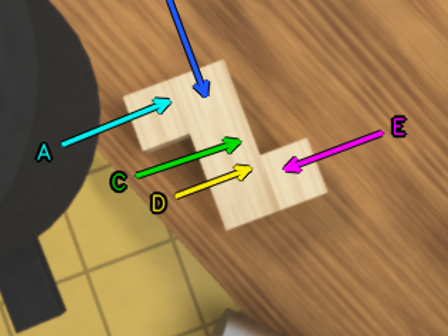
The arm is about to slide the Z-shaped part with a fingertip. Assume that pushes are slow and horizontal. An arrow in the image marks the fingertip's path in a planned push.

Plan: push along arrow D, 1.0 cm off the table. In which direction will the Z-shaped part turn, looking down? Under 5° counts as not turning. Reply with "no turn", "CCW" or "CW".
CCW
